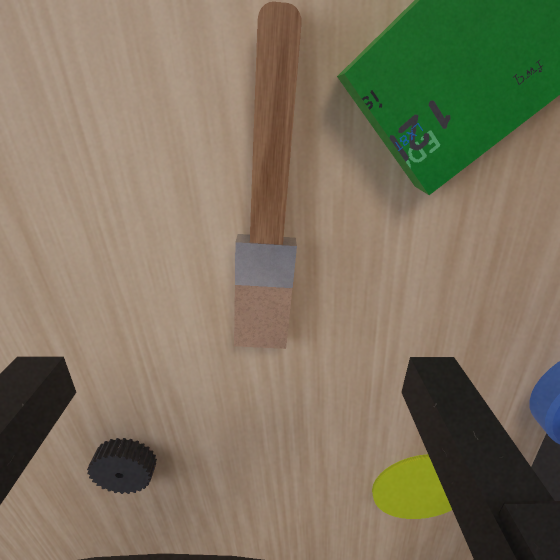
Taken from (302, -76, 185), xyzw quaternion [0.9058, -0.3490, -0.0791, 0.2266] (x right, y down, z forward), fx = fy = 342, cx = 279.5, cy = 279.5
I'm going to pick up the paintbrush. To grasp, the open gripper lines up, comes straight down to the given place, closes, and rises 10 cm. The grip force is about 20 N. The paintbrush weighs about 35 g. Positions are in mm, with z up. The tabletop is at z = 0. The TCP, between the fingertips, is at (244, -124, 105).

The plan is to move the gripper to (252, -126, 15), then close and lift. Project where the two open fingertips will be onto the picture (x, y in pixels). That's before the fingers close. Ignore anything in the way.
(170, 248) and (361, 250)

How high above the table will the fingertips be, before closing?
15 mm

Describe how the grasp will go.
The fingers miss it, and close on air.

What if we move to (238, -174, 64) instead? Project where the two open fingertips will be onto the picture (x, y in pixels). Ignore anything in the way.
(204, 377) and (420, 377)

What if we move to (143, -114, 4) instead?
(51, 334) and (210, 334)

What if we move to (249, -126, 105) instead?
(86, 368) and (420, 369)

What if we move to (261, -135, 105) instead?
(133, 364) and (468, 364)

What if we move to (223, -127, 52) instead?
(111, 319) and (331, 320)

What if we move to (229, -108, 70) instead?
(61, 307) and (320, 308)

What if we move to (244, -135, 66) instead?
(143, 320) and (386, 321)

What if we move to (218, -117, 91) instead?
(32, 371) and (317, 372)
